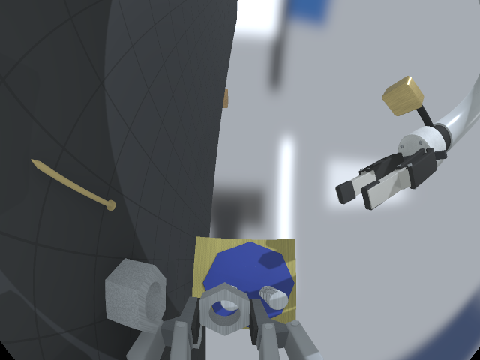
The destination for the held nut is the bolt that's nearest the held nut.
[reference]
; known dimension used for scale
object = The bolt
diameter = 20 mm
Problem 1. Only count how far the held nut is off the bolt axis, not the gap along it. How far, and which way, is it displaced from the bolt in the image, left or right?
4 mm left

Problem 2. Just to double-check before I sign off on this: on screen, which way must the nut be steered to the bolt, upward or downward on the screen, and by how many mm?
Downward, 6 mm

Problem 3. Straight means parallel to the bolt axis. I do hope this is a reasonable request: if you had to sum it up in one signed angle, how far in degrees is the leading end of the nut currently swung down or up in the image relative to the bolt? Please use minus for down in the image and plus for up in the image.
+10°

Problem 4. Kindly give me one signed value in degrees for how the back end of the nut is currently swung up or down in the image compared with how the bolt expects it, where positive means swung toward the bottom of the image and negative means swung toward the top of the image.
+10°

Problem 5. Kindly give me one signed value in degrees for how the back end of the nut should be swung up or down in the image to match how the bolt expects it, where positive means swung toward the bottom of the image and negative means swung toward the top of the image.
-10°
